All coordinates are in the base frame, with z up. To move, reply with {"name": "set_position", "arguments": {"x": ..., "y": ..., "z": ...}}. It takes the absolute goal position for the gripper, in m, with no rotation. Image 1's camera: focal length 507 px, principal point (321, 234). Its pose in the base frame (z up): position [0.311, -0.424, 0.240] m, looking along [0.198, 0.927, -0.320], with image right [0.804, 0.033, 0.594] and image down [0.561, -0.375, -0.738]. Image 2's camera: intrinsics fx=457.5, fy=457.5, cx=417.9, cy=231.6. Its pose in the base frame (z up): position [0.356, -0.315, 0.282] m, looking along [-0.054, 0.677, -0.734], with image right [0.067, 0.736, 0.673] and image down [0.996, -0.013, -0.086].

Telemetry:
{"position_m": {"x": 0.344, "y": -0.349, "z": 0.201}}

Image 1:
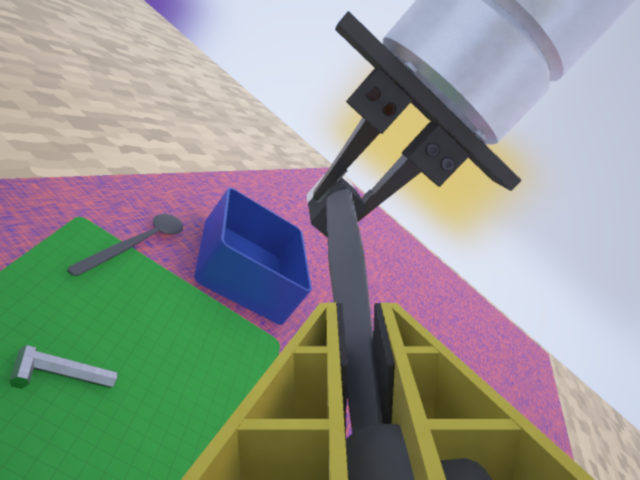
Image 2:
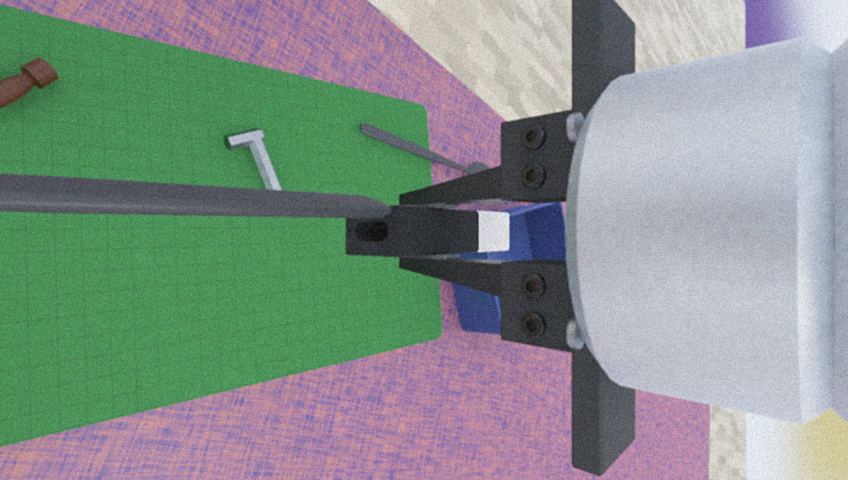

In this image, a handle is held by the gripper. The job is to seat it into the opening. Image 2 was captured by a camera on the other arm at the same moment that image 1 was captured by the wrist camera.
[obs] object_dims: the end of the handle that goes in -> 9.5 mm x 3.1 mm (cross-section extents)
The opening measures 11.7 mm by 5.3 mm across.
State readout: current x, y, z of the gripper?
{"x": 0.344, "y": -0.349, "z": 0.201}
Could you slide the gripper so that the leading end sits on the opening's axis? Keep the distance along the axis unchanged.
{"name": "set_position", "arguments": {"x": 0.349, "y": -0.350, "z": 0.195}}
